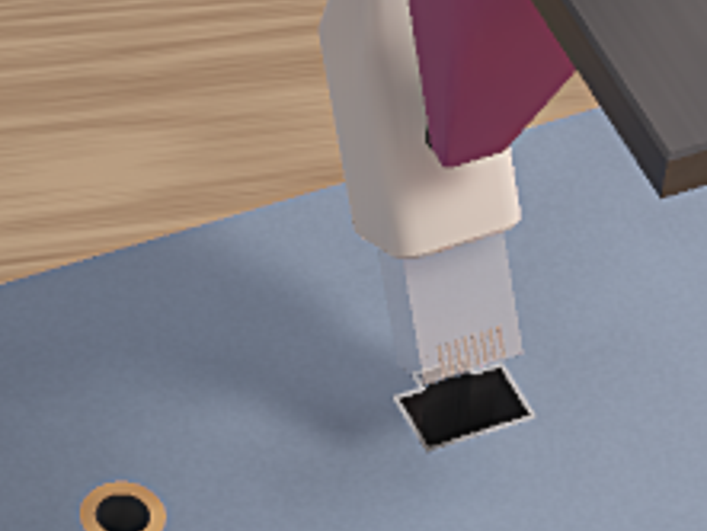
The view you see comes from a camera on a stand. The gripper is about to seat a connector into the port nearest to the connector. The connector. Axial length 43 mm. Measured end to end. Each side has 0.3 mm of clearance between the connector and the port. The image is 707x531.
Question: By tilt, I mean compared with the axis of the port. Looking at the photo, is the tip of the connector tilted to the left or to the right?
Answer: To the right.
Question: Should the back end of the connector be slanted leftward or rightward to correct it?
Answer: It should be slanted rightward.
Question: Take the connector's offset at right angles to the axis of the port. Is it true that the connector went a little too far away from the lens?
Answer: No
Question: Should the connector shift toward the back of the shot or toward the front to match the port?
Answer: Toward the back
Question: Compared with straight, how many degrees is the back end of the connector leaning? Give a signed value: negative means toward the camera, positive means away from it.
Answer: +26°
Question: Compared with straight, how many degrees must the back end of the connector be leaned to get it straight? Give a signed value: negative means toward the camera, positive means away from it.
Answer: -26°
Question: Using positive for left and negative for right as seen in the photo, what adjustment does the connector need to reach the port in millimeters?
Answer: -1.1 mm
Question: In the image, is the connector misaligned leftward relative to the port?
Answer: Yes
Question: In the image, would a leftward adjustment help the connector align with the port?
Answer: No
